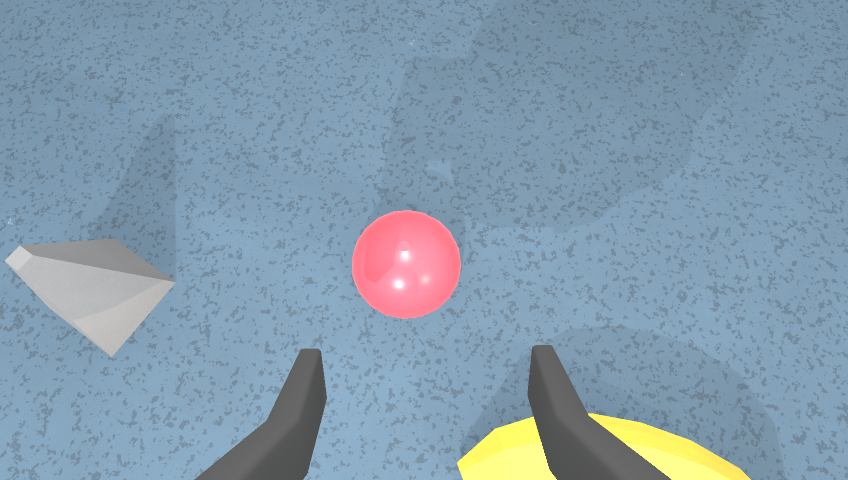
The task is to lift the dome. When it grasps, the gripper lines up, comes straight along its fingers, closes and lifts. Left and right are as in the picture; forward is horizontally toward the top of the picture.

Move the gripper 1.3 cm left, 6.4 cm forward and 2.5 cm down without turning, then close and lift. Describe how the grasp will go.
It slips out of the fingers as they lift.

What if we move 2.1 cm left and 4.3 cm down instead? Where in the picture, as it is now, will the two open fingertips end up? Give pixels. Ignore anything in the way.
(293, 384) and (453, 382)

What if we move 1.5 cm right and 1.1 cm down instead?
(376, 377) and (568, 374)

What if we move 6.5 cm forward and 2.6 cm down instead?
(349, 214) and (504, 212)

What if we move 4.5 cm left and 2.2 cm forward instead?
(189, 303) and (383, 300)
